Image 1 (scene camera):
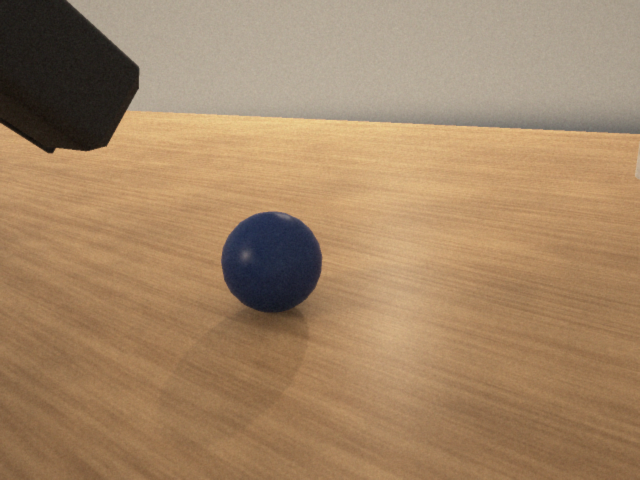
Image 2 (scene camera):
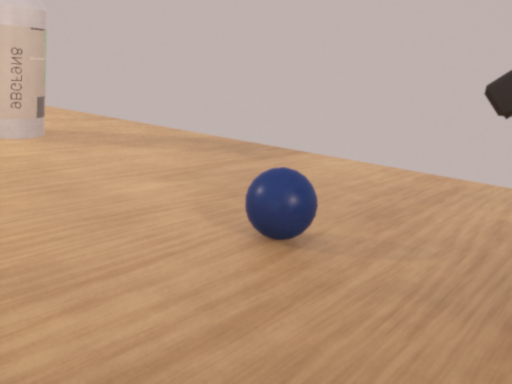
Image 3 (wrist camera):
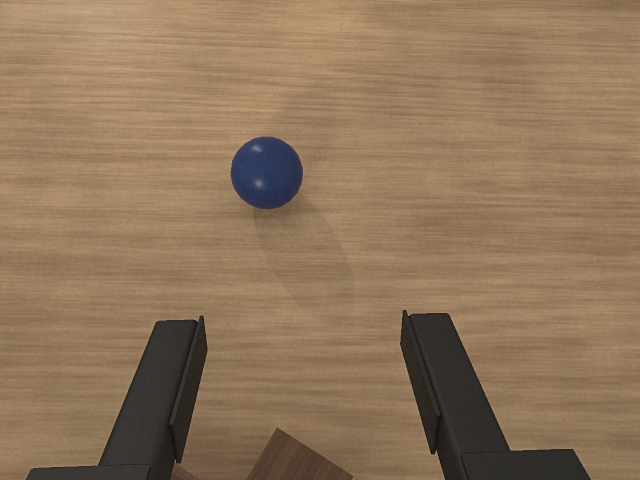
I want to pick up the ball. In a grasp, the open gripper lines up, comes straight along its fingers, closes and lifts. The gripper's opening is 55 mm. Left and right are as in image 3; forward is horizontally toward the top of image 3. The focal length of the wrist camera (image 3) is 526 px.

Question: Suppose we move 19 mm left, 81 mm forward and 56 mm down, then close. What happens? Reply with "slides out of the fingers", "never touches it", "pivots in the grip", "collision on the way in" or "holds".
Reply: holds
